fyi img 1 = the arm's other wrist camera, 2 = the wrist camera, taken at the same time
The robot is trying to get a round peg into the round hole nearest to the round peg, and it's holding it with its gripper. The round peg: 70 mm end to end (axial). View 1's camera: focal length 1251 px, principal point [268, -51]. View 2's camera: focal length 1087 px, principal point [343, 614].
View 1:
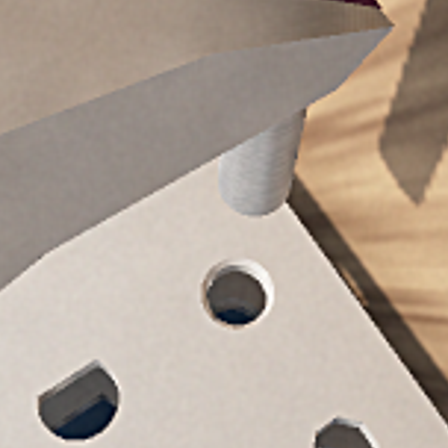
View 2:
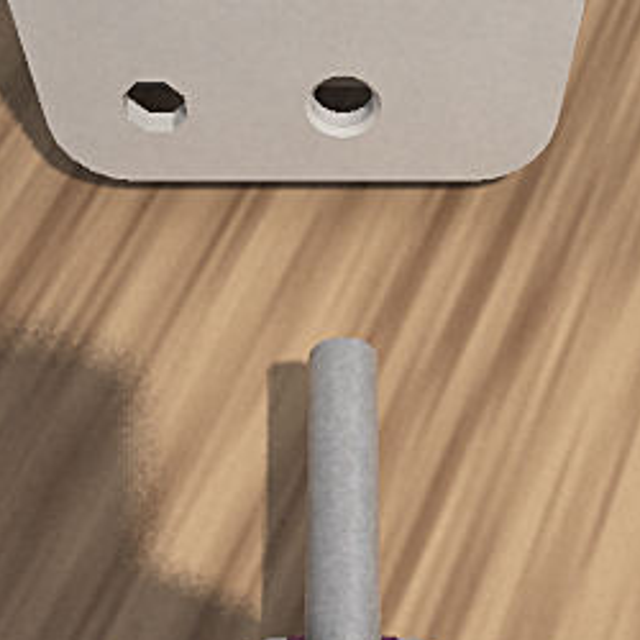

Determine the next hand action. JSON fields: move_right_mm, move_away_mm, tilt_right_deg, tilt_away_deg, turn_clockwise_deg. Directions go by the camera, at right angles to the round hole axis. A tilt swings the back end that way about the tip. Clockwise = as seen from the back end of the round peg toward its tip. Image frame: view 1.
{"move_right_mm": 0.0, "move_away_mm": 0.0, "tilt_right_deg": 0, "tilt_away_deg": 0, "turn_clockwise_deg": 0}
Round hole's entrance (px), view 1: [237, 293]
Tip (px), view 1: [254, 181]
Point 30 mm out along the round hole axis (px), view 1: [248, 217]
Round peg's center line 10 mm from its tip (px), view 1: [259, 145]
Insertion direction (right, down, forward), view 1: [-0.07, 0.54, 0.84]
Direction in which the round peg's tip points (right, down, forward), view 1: [-0.07, 0.54, 0.84]
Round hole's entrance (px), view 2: [343, 107]
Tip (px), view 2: [343, 358]
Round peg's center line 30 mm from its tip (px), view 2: [343, 578]
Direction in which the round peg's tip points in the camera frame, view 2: [0.00, -0.93, 0.37]
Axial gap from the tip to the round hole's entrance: 41.5 mm
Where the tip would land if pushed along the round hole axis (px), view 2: [343, 107]
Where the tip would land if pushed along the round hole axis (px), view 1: [237, 293]
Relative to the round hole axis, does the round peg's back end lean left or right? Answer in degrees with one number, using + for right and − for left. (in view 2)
0.0
